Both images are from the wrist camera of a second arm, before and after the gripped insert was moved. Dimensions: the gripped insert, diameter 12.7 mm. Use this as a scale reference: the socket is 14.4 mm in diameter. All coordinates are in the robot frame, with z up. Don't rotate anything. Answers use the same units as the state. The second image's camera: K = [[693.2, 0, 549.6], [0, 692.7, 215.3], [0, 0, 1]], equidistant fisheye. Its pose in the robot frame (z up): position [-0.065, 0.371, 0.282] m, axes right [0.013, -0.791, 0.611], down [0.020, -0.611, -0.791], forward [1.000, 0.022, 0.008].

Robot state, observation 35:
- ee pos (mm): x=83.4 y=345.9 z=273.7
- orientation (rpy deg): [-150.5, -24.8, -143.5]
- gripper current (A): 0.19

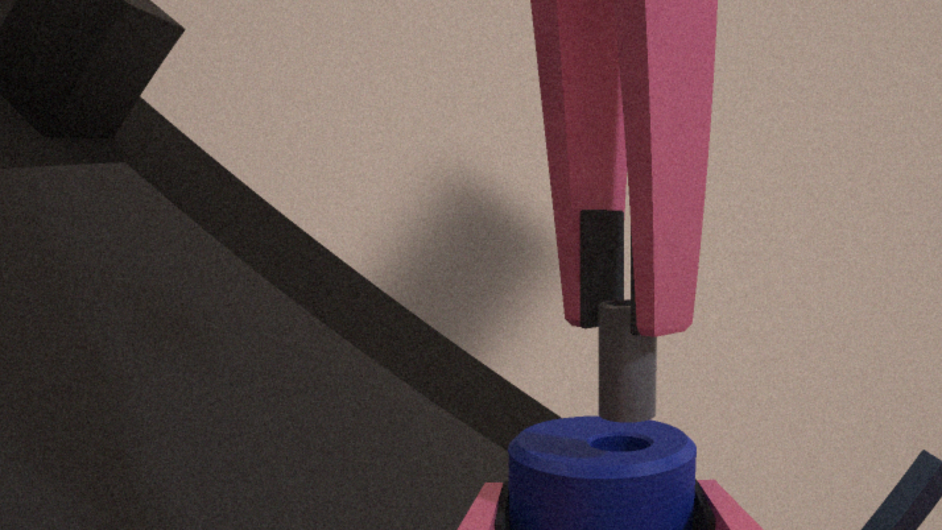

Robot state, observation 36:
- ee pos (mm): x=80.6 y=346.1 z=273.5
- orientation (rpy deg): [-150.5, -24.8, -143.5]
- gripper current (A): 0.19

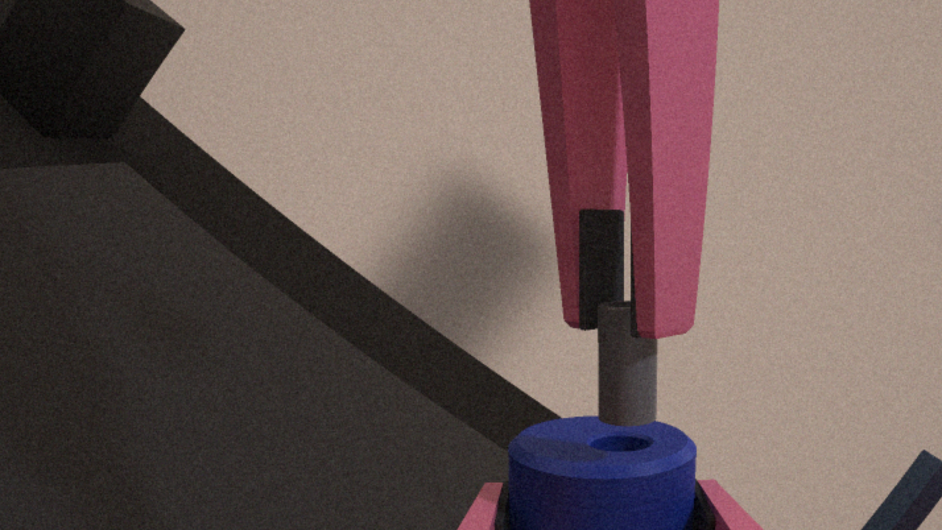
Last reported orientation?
[-150.5, -24.8, -143.5]
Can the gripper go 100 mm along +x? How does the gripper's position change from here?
x=100.0 y=0.0 z=0.0
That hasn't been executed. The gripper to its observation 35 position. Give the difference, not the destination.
x=2.8 y=-0.2 z=0.2
